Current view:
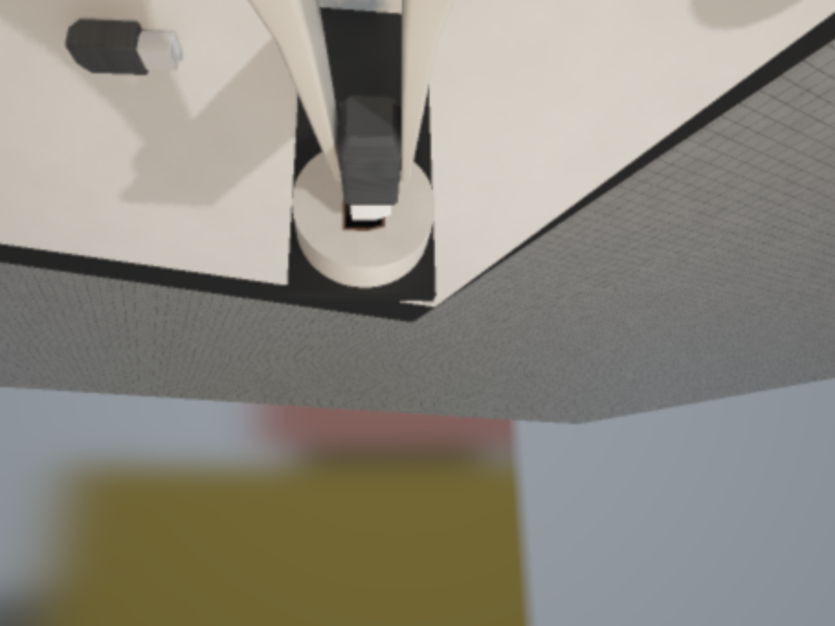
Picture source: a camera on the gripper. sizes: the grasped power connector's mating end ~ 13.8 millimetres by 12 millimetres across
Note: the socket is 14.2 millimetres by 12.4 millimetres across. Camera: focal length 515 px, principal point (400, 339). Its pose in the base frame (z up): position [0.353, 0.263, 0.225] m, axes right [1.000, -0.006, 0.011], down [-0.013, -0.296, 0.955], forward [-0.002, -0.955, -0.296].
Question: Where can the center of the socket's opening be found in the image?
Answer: (363, 214)

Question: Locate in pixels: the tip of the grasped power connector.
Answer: (371, 204)

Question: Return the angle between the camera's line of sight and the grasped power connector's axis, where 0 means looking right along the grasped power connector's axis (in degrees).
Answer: 28°

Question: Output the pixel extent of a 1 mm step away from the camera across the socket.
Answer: 2.3

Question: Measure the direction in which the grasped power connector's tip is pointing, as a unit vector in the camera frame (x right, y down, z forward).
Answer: [-0.04, 0.23, 0.97]

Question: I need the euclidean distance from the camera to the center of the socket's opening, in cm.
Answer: 20.0 cm

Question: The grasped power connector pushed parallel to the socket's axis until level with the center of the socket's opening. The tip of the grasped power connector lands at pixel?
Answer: (370, 216)

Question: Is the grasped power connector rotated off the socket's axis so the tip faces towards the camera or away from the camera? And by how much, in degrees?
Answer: away, 4°

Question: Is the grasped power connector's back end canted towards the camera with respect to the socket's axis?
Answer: yes

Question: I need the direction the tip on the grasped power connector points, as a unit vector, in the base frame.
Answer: [-0.05, -1.00, -0.07]

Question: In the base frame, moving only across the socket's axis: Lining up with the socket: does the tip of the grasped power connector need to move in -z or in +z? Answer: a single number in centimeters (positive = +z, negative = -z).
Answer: -0.09

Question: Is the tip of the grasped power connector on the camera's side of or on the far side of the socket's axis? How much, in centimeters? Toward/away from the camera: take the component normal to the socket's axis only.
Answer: camera's side, 0.07 cm

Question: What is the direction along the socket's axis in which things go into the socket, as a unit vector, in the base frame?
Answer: [-0.11, -0.99, 0.00]

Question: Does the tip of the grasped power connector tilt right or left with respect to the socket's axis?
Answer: right

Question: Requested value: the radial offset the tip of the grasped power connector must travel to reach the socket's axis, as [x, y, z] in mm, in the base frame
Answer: [-2.6, 0.3, -0.9]
